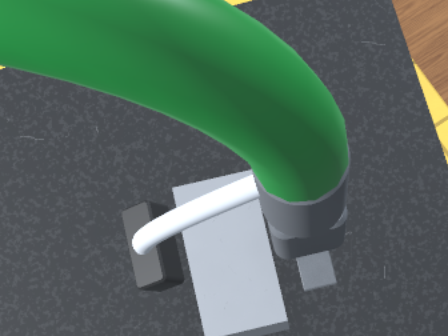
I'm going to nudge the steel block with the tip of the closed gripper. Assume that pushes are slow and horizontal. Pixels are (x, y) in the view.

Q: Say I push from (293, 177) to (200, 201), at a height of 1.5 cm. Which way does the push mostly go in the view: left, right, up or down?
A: left

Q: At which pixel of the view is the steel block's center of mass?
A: (231, 259)

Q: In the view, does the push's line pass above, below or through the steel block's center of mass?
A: Above it

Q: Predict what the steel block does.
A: It slides, and turns counterclockwise by about 35° (seen from above).
